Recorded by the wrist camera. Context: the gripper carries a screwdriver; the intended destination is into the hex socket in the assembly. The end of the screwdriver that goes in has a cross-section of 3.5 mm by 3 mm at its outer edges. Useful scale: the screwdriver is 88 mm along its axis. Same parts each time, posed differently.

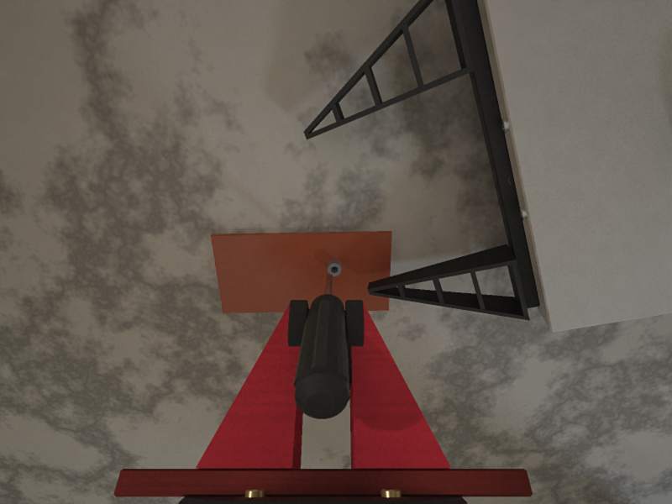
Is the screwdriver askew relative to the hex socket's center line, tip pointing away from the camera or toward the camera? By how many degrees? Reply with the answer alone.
away, 6°
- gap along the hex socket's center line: 10.0 mm

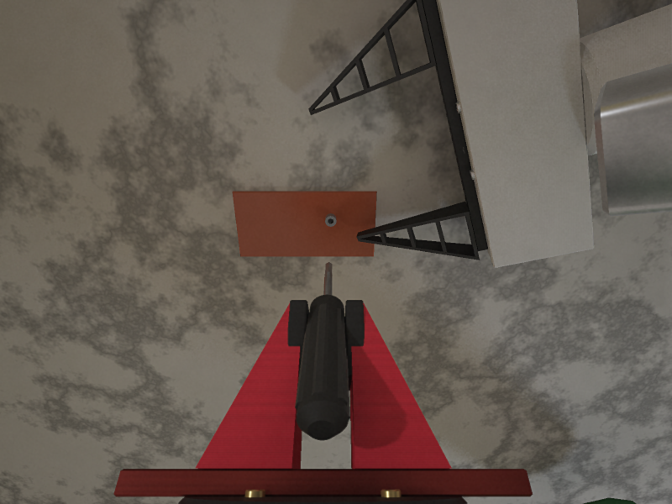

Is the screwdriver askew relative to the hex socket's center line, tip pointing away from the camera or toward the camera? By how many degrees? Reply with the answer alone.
0°
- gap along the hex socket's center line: 62.2 mm

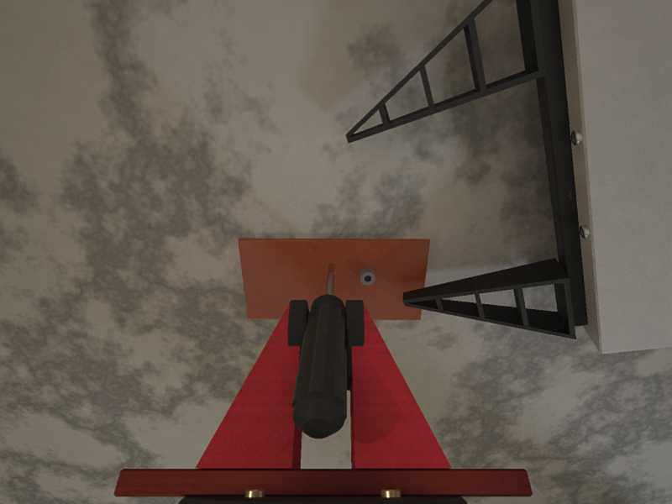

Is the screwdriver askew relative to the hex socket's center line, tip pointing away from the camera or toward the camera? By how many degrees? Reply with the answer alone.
0°
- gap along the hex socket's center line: 0.2 mm

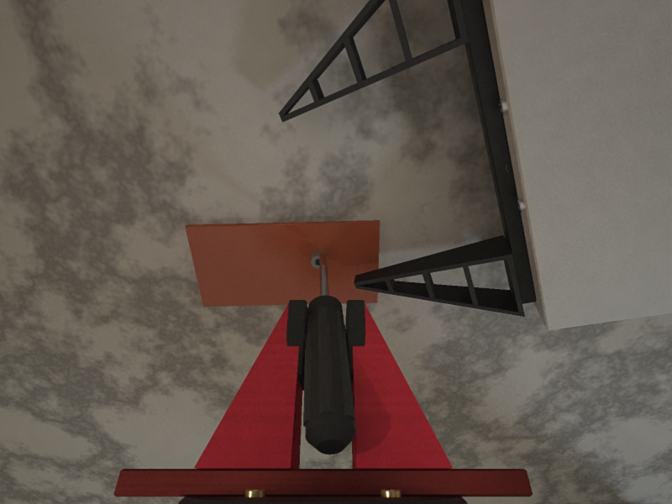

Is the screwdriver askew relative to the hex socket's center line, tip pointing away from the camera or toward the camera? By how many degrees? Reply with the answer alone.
toward, 6°
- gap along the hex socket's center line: 1.5 mm

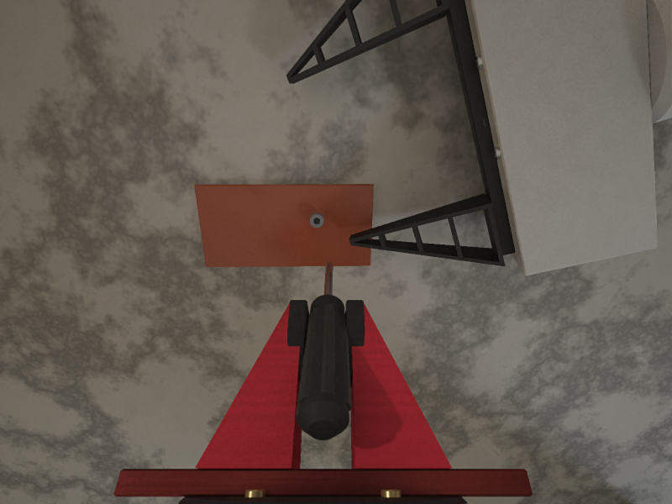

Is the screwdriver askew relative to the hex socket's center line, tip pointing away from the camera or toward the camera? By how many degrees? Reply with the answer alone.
toward, 4°
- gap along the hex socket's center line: 21.1 mm

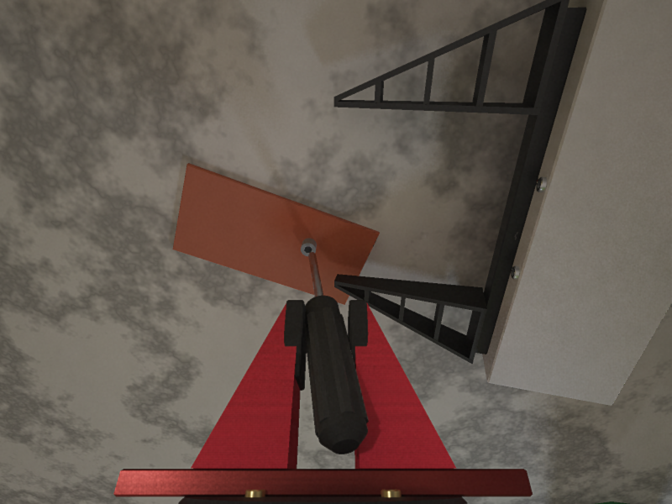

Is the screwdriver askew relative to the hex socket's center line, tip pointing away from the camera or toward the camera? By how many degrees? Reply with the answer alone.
toward, 2°
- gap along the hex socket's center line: 3.1 mm

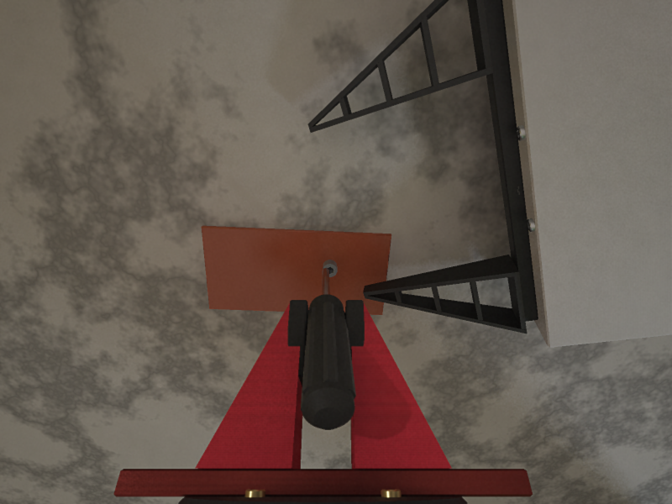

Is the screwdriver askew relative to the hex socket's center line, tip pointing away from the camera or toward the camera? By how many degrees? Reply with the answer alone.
away, 2°
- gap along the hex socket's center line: 3.4 mm

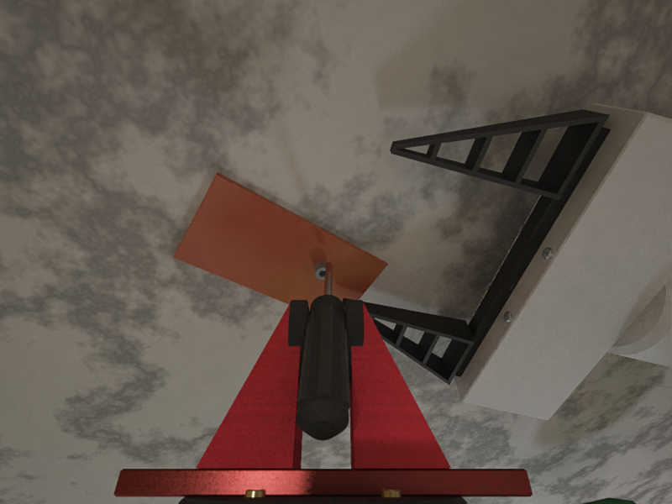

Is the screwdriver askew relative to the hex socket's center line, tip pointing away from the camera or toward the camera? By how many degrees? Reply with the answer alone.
away, 9°
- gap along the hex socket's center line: 0.4 mm
